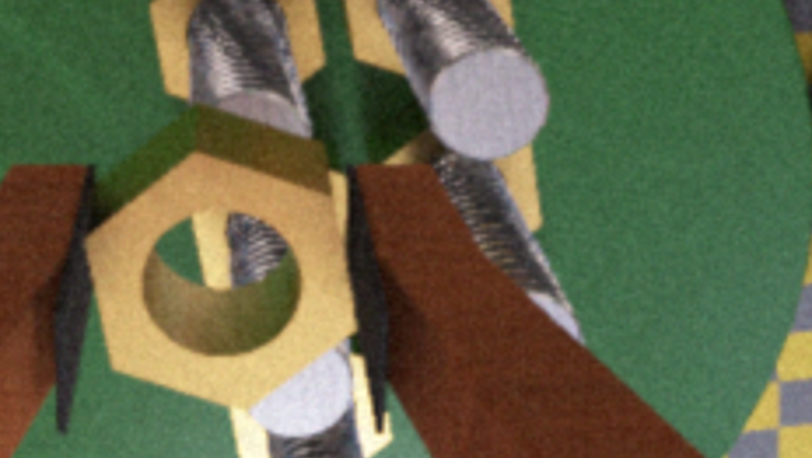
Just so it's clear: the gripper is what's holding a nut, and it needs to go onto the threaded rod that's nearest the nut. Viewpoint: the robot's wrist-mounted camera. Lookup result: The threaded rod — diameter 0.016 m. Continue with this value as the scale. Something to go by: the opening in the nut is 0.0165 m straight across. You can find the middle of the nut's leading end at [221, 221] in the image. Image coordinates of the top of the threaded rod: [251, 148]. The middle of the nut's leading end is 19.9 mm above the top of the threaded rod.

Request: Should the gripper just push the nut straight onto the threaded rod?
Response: No. Move the nut 4.3 mm right and 0.6 mm away from the camera. Then push it straight on.
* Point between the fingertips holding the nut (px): [221, 215]
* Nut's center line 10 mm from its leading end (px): [221, 266]
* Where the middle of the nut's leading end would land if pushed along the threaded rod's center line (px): [217, 147]
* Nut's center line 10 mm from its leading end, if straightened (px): [224, 267]
